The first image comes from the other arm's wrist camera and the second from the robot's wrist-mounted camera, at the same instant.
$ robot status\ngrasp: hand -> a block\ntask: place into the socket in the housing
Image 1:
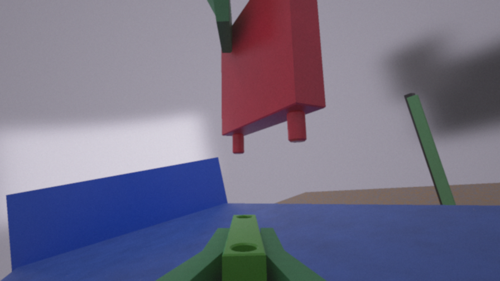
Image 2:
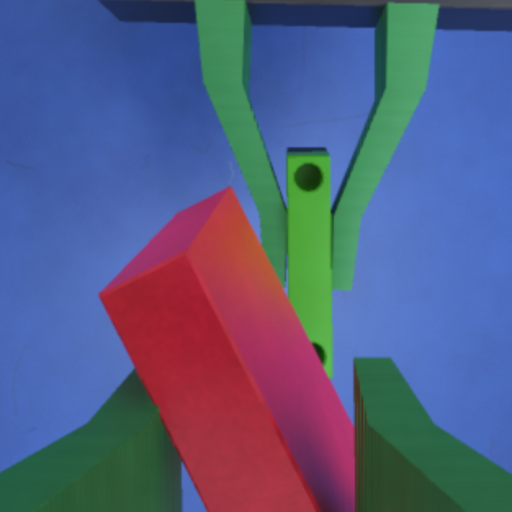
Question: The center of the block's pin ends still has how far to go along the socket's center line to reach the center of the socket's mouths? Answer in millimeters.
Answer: 27.6 mm
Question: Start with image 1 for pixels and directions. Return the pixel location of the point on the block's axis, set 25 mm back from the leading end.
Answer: [259, 86]
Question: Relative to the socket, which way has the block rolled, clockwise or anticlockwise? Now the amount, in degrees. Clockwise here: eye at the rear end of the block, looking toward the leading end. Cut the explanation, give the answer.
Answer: 26.4° anticlockwise
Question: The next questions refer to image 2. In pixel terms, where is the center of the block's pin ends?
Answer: [275, 319]
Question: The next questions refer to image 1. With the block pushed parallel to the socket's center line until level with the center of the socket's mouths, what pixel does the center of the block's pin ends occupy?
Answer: [264, 225]
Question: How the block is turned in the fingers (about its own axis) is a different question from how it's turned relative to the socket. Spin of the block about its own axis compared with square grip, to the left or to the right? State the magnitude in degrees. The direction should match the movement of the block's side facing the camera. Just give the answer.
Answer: 26.4° right
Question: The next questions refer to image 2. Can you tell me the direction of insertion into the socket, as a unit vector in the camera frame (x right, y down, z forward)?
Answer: [0.03, 0.01, 1.00]
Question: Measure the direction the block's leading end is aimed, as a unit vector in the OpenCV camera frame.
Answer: [0.03, 0.01, 1.00]
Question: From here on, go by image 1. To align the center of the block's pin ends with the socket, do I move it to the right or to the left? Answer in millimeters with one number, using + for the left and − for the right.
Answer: 7.1
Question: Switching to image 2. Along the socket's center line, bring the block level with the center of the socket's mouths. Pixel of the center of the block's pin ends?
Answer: [279, 280]
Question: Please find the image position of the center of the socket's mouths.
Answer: [309, 267]
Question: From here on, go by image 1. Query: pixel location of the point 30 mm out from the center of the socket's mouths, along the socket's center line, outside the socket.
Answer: [242, 142]
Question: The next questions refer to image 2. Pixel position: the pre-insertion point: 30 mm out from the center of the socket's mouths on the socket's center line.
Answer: [313, 308]
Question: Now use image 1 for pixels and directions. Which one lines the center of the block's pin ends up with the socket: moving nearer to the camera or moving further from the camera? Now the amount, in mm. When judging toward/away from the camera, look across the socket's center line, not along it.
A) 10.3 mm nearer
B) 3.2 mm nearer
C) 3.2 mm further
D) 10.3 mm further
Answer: B
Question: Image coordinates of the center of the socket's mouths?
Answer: [244, 227]
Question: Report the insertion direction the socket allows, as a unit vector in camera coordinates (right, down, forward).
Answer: [0.02, 0.99, -0.16]
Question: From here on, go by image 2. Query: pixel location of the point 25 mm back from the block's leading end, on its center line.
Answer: [271, 373]
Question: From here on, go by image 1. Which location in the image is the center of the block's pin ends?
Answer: [261, 148]
